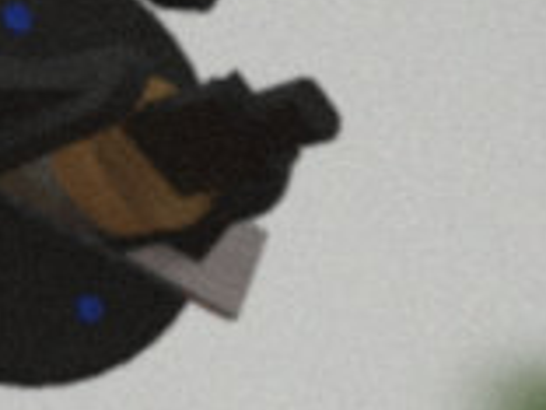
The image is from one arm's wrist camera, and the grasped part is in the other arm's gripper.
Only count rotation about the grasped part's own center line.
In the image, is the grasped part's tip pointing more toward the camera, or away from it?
Toward

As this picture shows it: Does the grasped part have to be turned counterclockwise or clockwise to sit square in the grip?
Counterclockwise

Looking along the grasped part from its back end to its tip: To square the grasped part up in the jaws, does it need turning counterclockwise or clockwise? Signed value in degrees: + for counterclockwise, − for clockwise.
-19

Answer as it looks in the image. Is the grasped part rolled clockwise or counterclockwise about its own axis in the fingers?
Clockwise
